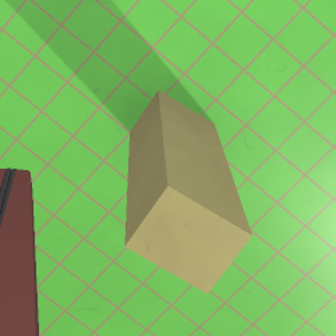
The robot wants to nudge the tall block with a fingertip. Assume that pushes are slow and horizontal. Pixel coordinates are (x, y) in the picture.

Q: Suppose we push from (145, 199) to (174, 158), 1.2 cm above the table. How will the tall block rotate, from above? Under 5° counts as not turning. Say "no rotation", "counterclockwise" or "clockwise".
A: counterclockwise
